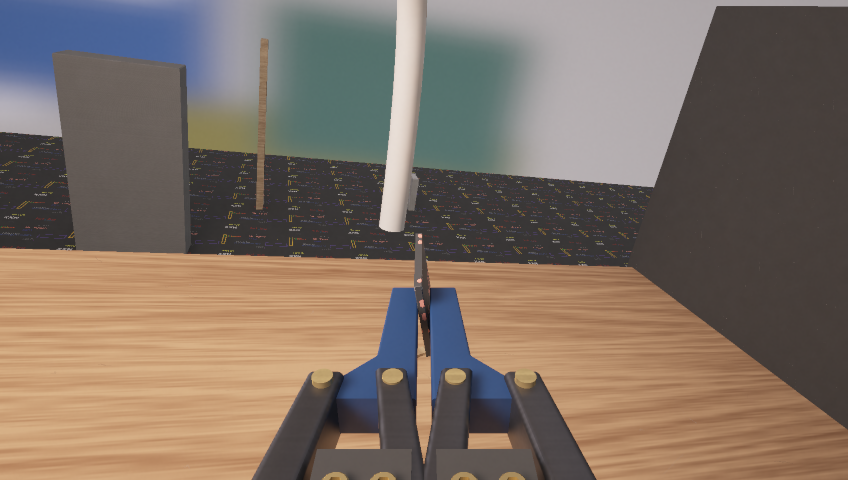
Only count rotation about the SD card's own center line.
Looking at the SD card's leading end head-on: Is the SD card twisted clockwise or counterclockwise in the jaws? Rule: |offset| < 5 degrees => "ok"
clockwise
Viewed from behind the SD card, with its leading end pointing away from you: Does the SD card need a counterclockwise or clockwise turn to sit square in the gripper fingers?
clockwise
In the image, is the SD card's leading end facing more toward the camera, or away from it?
away
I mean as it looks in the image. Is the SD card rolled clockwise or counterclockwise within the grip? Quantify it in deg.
8 degrees counterclockwise
